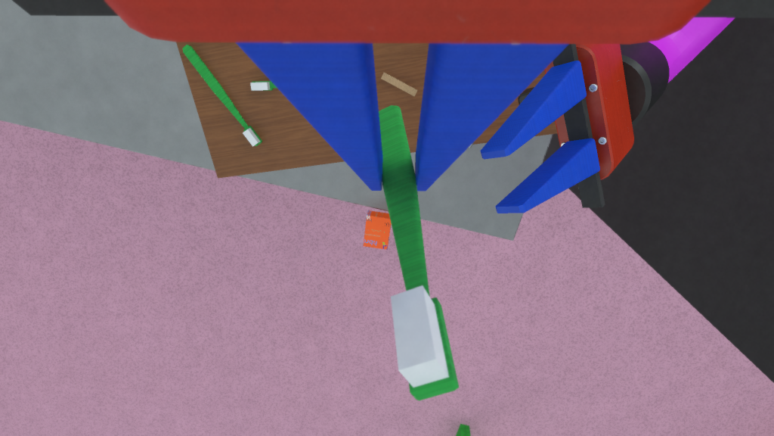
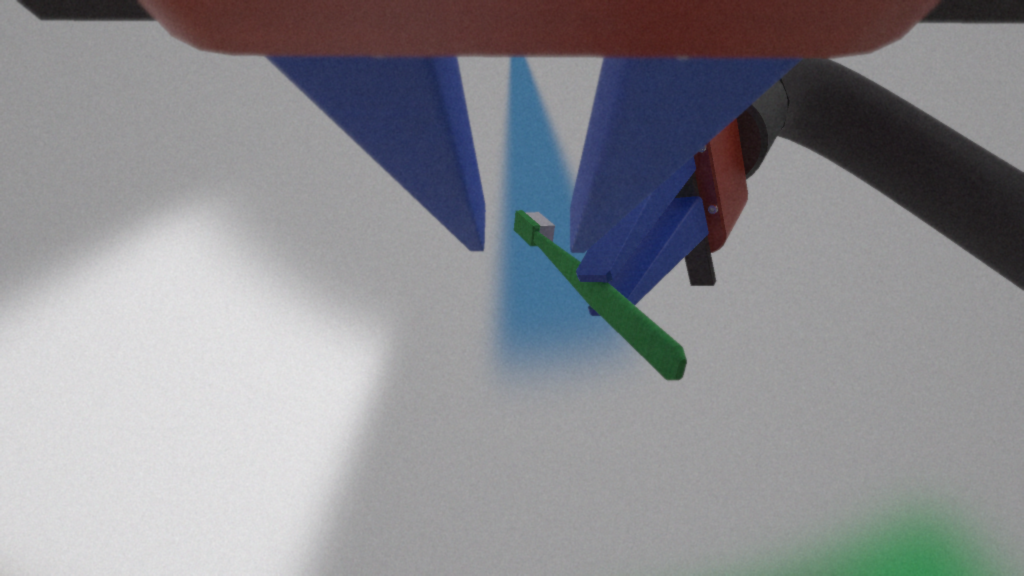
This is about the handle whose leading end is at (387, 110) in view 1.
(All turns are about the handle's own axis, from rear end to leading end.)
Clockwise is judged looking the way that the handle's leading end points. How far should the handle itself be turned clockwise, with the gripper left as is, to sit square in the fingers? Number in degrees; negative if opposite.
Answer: 23.8

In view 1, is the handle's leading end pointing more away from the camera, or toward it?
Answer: Away

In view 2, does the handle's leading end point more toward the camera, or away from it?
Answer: Toward
